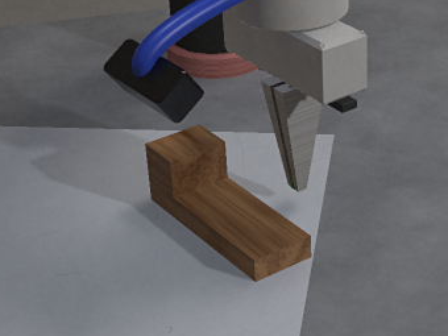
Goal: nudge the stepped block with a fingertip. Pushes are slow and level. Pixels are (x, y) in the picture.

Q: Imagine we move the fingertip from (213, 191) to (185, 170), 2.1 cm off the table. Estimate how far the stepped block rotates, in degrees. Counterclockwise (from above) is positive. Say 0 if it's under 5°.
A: 0
